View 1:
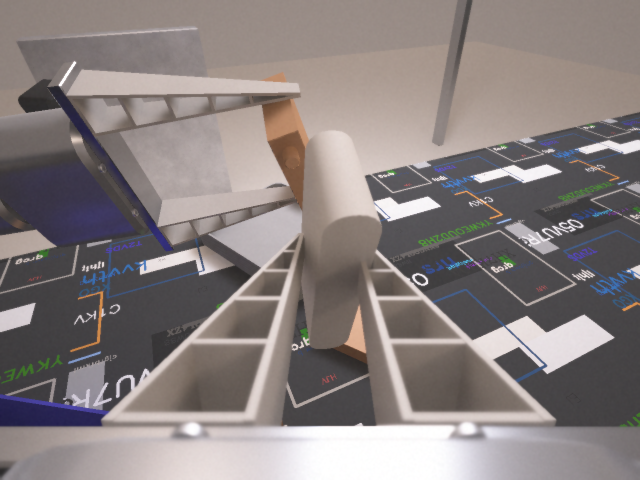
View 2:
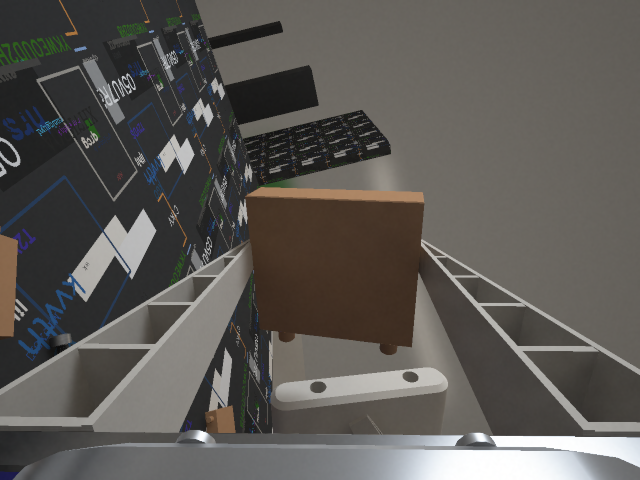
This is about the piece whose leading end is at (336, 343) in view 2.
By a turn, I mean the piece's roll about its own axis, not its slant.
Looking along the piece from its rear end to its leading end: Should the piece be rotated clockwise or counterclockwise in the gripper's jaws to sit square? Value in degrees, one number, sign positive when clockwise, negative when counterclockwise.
-11.3

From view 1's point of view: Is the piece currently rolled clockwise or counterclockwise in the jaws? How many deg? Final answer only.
11.3 degrees counterclockwise
